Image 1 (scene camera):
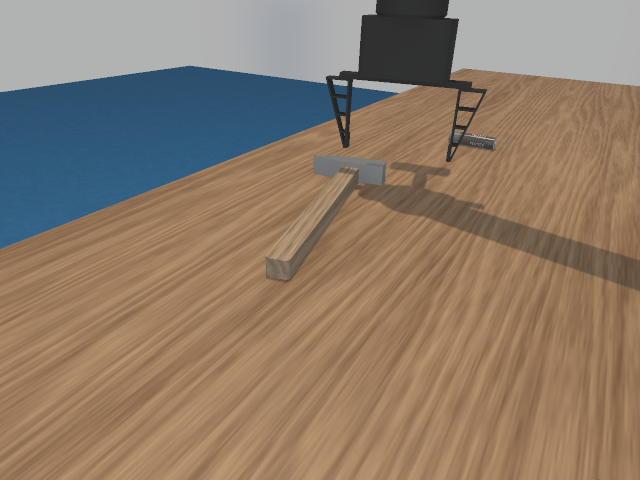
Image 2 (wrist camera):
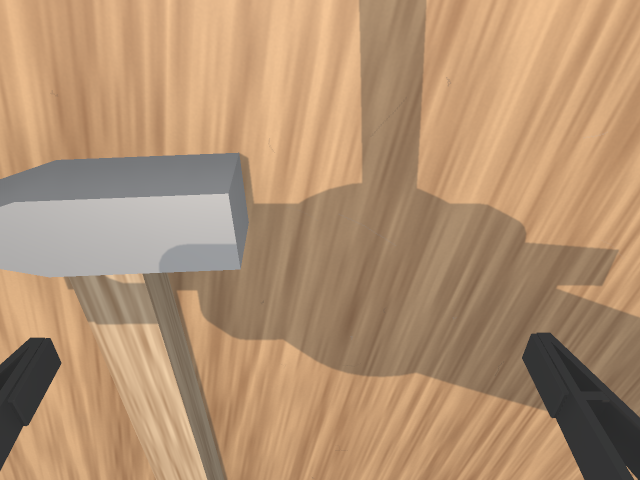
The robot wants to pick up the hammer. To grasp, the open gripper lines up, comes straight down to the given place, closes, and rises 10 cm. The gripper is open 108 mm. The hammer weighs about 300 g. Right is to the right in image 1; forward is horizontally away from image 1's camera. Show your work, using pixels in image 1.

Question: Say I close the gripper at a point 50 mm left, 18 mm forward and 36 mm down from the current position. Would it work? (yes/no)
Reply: Open fingertips: [303, 171] and [393, 184]
Their height above the table: 6 mm
Way in: clear.
The fingers overlap it by 11 mm from their tips.
Width at the pads: 19 mm
Once gripped, the pads press on it head-on.
Weight: about 300 g
Center of mass: [350, 174], 2 mm horizontally from the middle of where it's gripped
The pads can hold that.
Answer: yes
